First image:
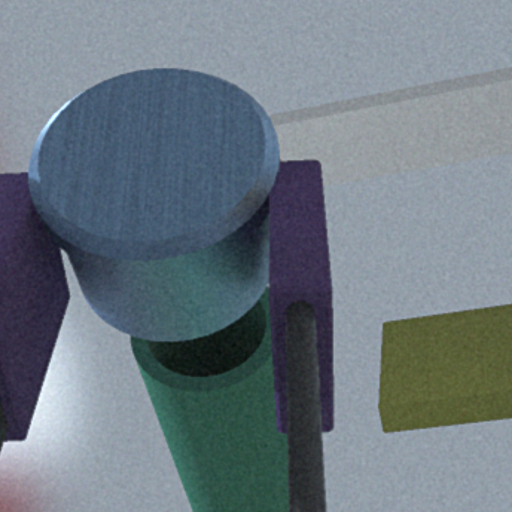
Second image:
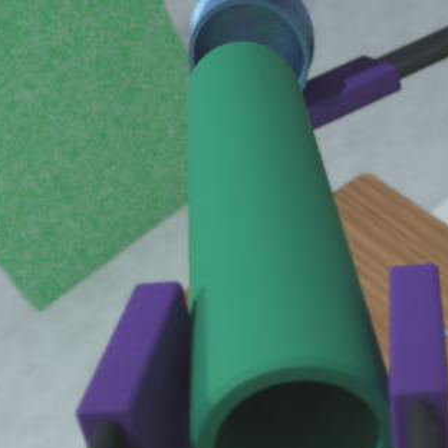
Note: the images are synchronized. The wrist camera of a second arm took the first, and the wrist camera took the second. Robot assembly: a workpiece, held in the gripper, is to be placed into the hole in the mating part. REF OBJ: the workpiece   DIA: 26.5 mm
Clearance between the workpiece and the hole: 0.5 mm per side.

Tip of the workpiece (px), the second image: (244, 100)
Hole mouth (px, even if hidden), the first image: (175, 255)
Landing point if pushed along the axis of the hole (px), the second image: (249, 72)
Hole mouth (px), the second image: (249, 62)
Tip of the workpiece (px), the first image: (205, 326)
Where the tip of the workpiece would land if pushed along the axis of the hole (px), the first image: (190, 250)
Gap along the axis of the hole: 22.3 mm
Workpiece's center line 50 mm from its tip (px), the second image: (259, 190)
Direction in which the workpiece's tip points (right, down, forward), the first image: [-0.11, -0.61, -0.78]
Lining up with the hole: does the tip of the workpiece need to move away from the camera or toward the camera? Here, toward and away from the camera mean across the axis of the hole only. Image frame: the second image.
Toward
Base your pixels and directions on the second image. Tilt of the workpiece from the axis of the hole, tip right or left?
Left
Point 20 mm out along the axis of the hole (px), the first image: (191, 323)
